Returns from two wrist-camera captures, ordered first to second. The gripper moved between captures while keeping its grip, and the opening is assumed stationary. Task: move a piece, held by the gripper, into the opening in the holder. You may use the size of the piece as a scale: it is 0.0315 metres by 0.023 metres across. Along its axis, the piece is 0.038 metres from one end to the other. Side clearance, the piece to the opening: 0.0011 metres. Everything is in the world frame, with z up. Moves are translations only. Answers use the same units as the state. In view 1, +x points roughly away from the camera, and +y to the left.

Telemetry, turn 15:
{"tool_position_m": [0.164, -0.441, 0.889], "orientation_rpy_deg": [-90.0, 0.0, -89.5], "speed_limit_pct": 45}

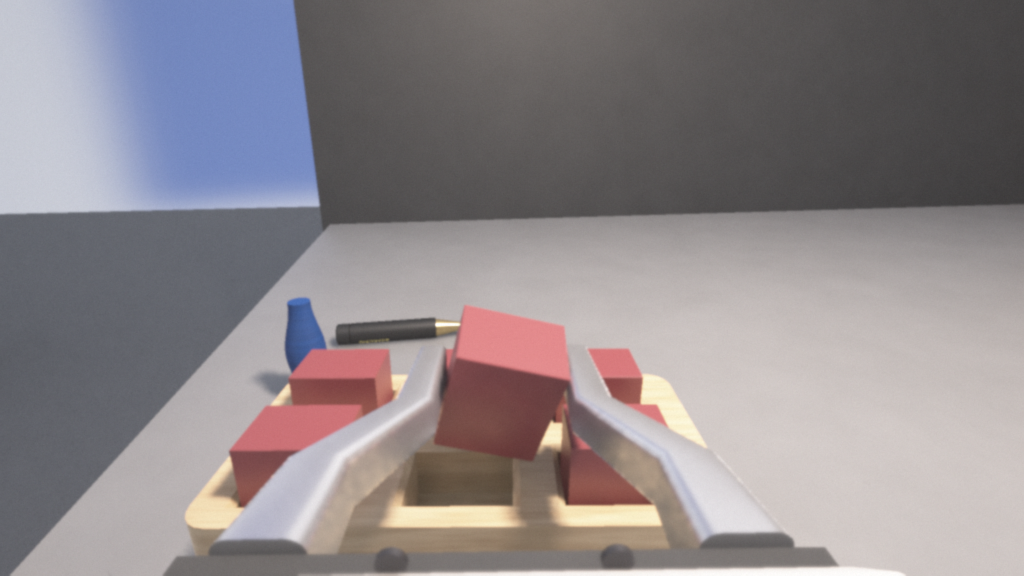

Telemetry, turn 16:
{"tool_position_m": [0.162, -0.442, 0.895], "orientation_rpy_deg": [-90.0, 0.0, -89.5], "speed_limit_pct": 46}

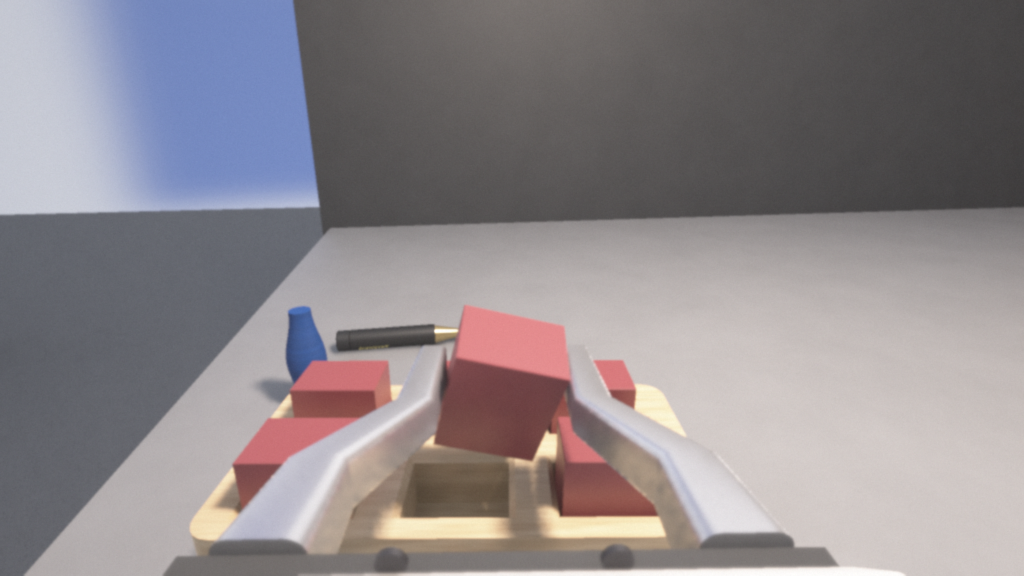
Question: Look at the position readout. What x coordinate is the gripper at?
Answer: 0.162

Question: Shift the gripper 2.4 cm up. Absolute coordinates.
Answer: [0.162, -0.442, 0.919]
